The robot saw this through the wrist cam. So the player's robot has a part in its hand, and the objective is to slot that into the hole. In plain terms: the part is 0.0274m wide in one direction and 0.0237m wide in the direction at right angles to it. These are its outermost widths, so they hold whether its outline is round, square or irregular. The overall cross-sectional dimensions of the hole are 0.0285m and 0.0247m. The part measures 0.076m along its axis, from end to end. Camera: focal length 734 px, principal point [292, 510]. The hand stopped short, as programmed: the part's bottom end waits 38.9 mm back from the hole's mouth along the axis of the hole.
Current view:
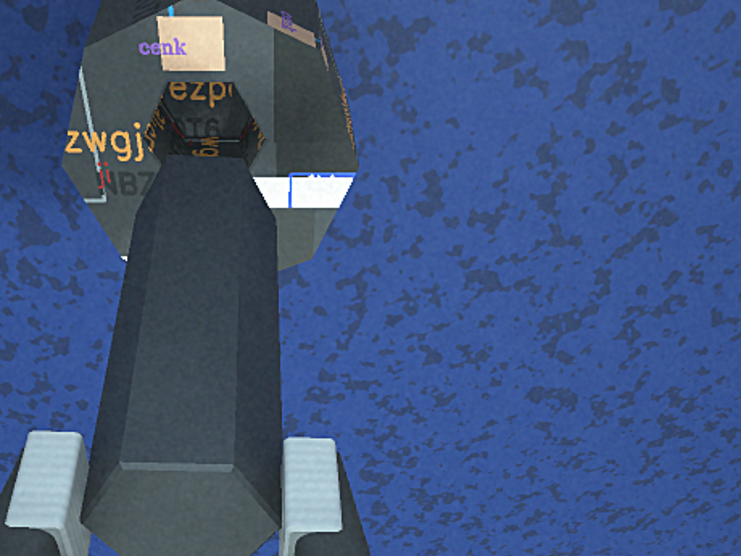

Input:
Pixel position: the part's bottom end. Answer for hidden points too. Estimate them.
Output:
[206, 214]
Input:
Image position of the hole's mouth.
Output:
[204, 140]
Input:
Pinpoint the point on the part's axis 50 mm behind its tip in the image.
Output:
[192, 389]
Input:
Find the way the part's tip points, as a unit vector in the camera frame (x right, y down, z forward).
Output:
[-0.03, -0.79, 0.61]
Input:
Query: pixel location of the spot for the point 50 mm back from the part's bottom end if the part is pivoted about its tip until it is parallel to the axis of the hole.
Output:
[192, 389]
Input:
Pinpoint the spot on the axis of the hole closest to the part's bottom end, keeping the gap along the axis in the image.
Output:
[195, 232]
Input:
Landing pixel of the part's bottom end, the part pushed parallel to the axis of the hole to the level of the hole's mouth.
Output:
[214, 122]
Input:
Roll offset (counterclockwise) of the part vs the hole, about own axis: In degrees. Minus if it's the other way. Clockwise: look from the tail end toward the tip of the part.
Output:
-3
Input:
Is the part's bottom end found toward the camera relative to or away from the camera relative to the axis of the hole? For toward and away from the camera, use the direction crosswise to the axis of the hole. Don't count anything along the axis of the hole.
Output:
toward
